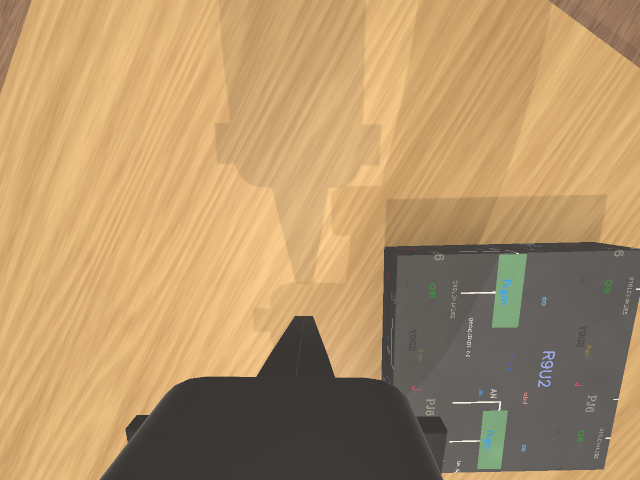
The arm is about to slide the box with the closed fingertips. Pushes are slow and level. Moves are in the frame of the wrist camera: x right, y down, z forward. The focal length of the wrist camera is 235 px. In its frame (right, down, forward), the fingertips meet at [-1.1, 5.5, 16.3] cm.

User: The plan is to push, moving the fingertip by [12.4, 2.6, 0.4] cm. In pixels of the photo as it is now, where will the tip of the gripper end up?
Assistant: [477, 352]

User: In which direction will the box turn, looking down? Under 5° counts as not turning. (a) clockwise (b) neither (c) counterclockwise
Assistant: b
